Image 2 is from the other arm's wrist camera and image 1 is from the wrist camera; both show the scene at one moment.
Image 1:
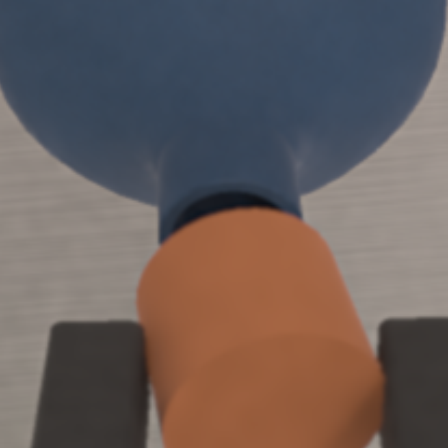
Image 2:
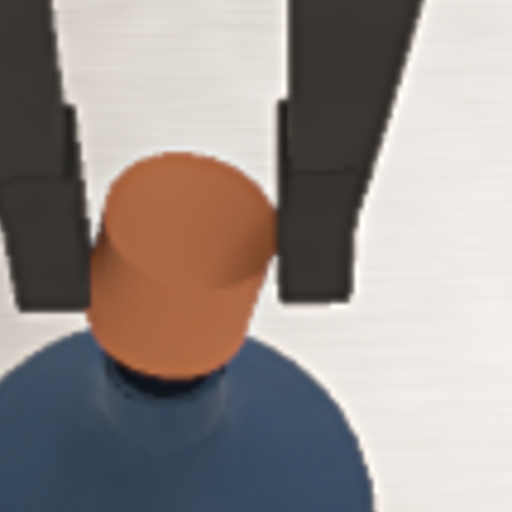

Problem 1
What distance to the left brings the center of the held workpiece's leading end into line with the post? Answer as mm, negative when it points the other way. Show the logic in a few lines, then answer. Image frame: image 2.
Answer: Leading end at (166, 309), post at (164, 353)
Gap along the axis ≈ 8.6 mm
Pushed straight on, it lands at (165, 346)
Its miss has a component of 0.6 px to the right
Scale that way ≈ 8.2 px/mm
Offset = 0.6 / 8.2 = 0.1 mm
=> 0.1
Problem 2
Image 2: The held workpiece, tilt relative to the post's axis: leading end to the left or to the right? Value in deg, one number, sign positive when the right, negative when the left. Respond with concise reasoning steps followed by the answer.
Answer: Leading end at (166, 309)
10 mm back along its center line: (180, 258)
If it were straight, that would be at (168, 261)
The difference has a component of 12.8 px to the right
At about 8.74 px/mm, that's 12.8 / 8.74 = 1.5 mm
Its rear end leans asin(1.5 / 10) = 9° that way, so its leading end points to the left
=> -9
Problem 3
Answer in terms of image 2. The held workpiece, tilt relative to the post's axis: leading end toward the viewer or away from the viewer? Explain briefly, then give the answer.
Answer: Leading end at (166, 309)
10 mm back along its center line: (180, 258)
If it were straight, that would be at (168, 261)
The difference has a component of 4.6 px away from the viewer
At about 7.14 px/mm, that's 4.6 / 7.14 = 0.6 mm
Its rear end leans asin(0.6 / 10) = 3° that way, so its leading end points toward the viewer
=> Toward
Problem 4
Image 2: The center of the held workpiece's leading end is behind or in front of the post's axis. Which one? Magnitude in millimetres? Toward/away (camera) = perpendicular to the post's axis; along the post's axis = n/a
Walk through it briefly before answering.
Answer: Image 2: leading end at (166, 309), post at (164, 353)
Image 1: leading end at (236, 288), post at (231, 236)
Let g be the gap along the axis, d the offset away from image 2's camera, and s the offset to the right in image 2
s ≈ 0.1 mm
In image 2 it looks 5.4 mm out along the axis: 0.52 g + 0.85 d = 5.4
In image 1 it looks 5.1 mm out along the axis: 0.68 g - 0.73 d + 0.05 s = 5.1
Solving: g = 8.6 mm, d = 1.1 mm
=> Behind, 1.1 mm
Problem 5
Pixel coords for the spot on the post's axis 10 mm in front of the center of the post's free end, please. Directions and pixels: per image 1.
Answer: (236, 306)
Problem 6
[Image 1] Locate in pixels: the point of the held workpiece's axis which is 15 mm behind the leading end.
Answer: (270, 400)
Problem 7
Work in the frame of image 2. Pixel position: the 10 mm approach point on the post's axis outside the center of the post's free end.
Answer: (165, 309)
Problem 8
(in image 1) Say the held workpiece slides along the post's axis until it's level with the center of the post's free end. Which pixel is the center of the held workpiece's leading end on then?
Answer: (232, 229)
